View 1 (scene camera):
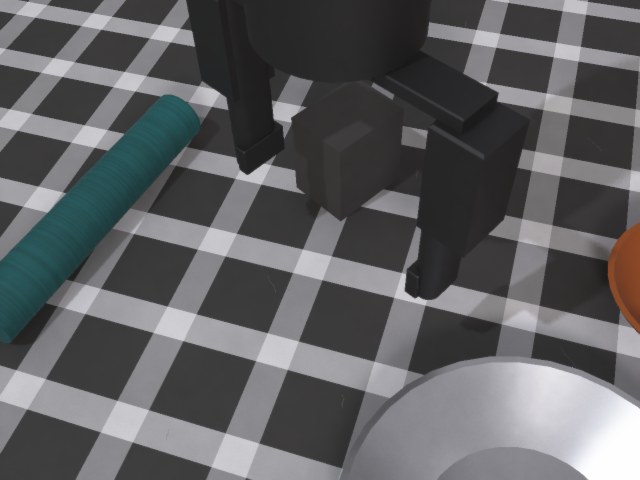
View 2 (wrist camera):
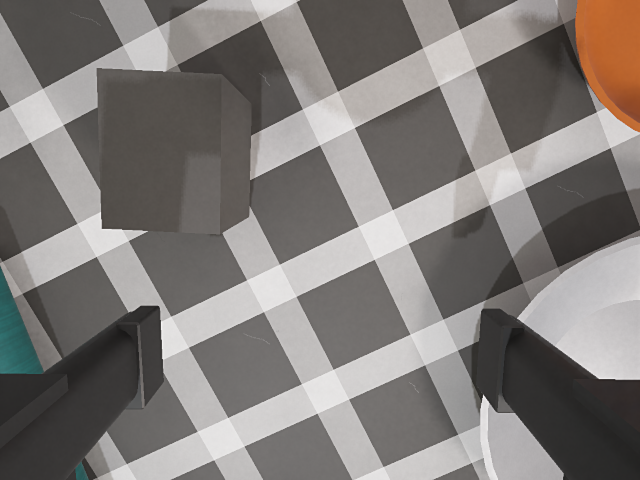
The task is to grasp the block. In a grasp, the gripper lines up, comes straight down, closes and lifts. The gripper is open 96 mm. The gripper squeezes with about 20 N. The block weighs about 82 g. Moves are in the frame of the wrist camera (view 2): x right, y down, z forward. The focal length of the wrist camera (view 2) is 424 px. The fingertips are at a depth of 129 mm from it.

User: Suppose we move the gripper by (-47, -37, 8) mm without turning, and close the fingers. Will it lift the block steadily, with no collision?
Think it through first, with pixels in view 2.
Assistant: Open fingertips: (26, 225) and (323, 227)
Their height above the table: 47 mm
Way in: clear.
The fingers overlap it by 7 mm from their tips.
Width at the pads: 35 mm
Once gripped, the pads press on it head-on.
Weight: about 82 g
Center of mass: (187, 157), 19 mm horizontally from the middle of where it's gripped
The pads can hold that.
Answer: Yes
